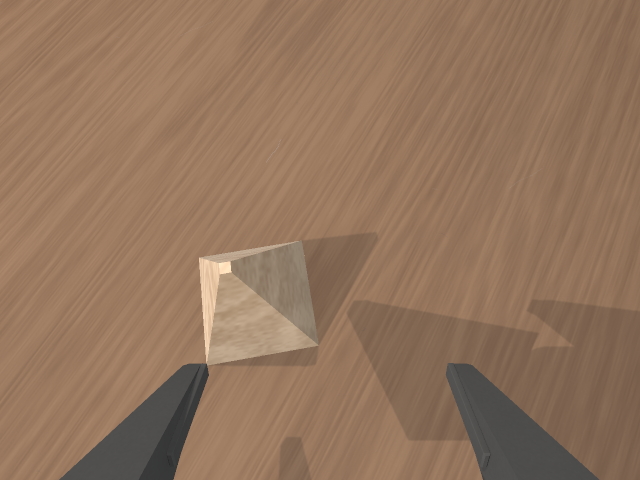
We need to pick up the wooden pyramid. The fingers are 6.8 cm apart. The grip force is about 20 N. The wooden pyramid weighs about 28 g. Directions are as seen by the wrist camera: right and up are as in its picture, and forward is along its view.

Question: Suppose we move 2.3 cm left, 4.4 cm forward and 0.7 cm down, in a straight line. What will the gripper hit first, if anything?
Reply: Nothing

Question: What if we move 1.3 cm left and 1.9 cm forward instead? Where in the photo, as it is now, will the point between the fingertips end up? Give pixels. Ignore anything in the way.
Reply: [285, 349]

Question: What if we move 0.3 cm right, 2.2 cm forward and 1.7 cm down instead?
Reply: [333, 396]

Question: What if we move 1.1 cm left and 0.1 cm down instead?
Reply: [287, 372]

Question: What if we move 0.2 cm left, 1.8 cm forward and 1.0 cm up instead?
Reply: [320, 320]

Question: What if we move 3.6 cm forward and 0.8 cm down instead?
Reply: [325, 358]
